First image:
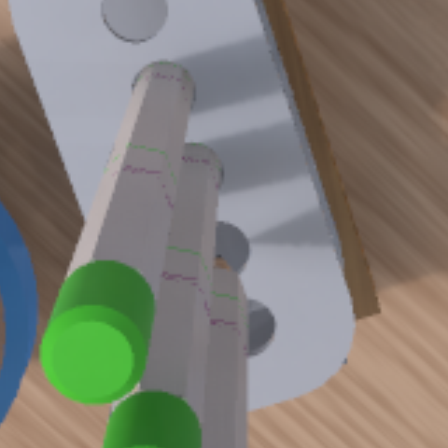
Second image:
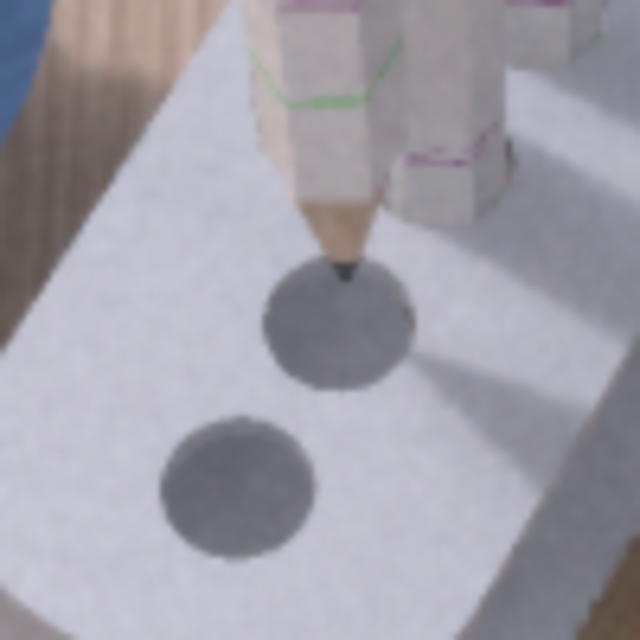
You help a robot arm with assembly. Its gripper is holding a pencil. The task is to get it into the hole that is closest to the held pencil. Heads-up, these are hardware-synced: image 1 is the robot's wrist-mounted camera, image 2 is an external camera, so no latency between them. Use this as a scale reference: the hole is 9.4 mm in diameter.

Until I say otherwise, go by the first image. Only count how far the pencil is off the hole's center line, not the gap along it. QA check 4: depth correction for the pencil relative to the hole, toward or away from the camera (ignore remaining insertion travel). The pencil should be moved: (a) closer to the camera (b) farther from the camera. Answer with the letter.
b
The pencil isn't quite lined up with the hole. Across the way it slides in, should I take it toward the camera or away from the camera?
away
